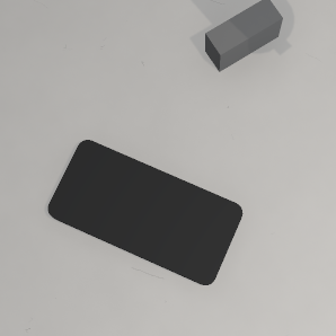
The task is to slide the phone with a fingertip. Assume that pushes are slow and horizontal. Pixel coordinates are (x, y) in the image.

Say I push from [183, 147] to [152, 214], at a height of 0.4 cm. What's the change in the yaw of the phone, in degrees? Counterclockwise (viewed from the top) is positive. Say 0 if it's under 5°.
-18
